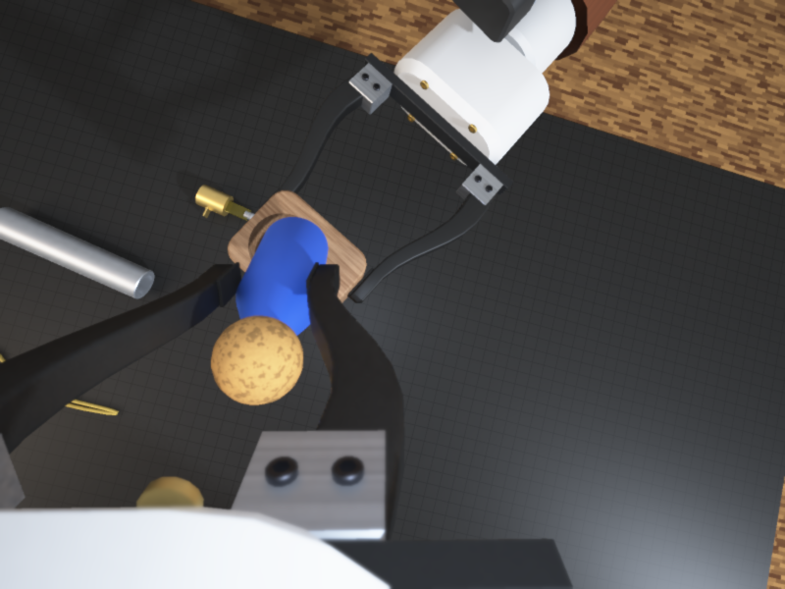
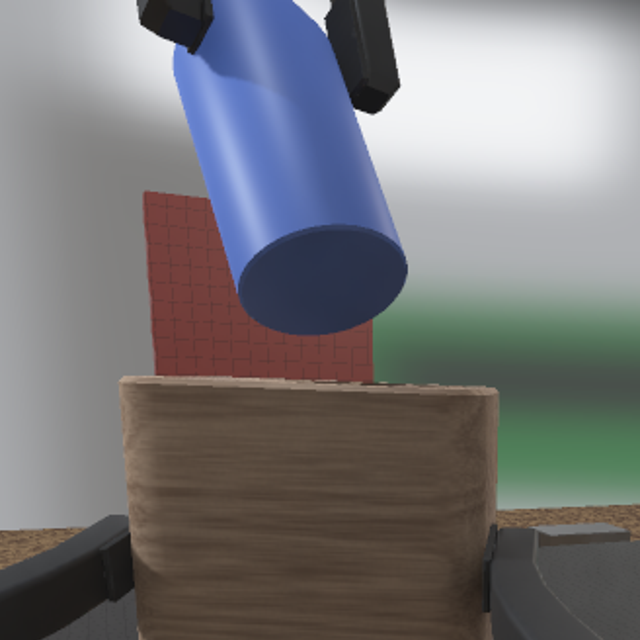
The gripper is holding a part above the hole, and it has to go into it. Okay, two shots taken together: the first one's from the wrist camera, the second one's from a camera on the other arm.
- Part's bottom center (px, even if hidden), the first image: x=296, y=246
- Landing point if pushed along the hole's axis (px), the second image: x=329, y=382
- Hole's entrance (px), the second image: x=379, y=384
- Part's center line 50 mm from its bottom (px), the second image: x=246, y=38

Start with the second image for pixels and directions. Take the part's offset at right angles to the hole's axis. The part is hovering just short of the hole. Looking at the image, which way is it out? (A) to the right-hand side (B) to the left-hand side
B

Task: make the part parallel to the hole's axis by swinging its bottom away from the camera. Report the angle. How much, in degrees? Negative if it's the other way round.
32

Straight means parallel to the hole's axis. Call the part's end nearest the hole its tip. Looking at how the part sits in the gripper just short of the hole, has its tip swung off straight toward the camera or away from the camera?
Its tip has swung 32° toward the camera.
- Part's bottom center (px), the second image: x=326, y=286

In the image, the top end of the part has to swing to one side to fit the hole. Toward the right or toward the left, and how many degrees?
Toward the right, 15°
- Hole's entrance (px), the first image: x=282, y=246
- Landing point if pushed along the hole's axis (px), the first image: x=299, y=252
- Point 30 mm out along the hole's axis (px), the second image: x=377, y=183
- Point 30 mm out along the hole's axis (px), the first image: x=270, y=231
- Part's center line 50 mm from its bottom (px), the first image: x=273, y=314

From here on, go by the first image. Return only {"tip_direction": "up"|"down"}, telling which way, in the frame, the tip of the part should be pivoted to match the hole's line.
{"tip_direction": "down"}

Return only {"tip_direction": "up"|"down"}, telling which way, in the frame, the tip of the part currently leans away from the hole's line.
{"tip_direction": "up"}
